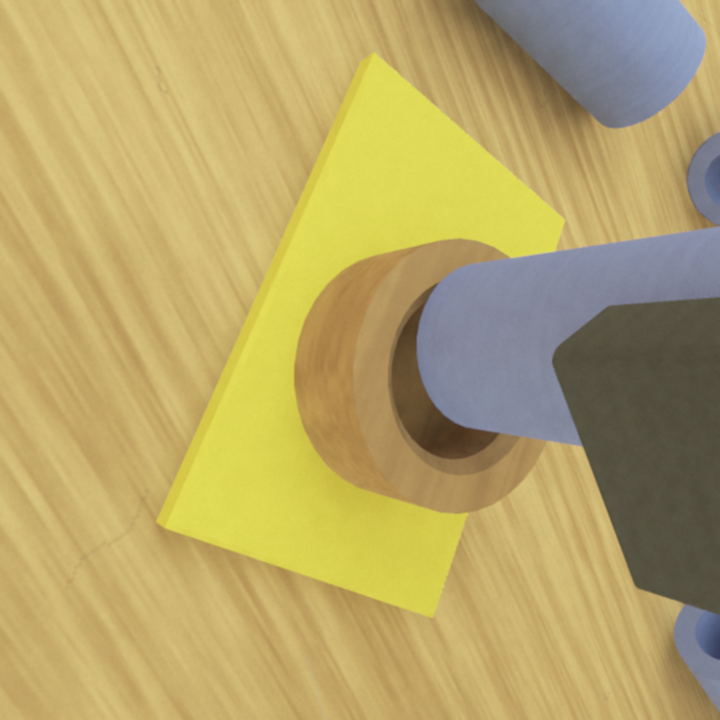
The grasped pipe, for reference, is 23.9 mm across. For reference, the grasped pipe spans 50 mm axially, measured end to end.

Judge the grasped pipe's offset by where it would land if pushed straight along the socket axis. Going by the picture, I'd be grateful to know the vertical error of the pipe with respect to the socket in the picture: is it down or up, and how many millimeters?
Up, 4.3 mm
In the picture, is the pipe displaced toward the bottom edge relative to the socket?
No
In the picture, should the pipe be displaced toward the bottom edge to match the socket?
Yes
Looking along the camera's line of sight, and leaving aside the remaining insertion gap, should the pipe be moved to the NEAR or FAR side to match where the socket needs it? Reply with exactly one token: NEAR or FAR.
NEAR
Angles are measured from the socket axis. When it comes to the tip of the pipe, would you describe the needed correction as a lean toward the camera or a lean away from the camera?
Toward
